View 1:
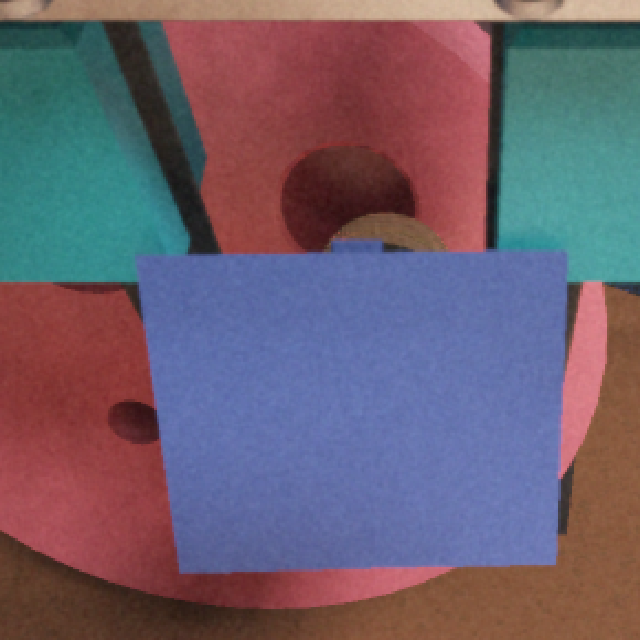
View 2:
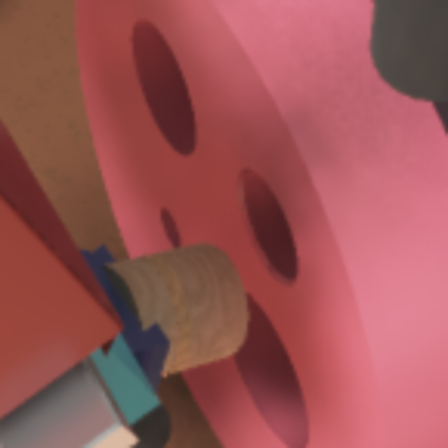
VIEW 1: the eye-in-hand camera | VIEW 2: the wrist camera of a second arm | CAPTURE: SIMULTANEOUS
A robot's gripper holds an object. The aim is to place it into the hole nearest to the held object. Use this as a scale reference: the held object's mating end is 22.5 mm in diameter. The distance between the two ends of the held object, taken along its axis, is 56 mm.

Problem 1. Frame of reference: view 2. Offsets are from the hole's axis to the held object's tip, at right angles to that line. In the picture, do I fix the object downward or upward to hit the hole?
Fix it upward in the picture.

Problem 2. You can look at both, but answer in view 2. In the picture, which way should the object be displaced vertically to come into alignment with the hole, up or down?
Up

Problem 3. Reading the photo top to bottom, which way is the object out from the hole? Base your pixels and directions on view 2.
Toward the bottom

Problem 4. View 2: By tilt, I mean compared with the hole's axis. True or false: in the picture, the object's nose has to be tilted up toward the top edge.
True

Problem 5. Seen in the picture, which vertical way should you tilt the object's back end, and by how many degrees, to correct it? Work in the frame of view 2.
Down, 8°

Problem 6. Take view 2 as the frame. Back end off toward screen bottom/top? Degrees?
Toward screen top, 8°

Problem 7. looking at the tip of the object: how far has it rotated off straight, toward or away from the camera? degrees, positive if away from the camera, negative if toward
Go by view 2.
+14°

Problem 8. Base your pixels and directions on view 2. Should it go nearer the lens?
No

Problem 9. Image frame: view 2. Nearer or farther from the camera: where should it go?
farther

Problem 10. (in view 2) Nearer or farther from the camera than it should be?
nearer
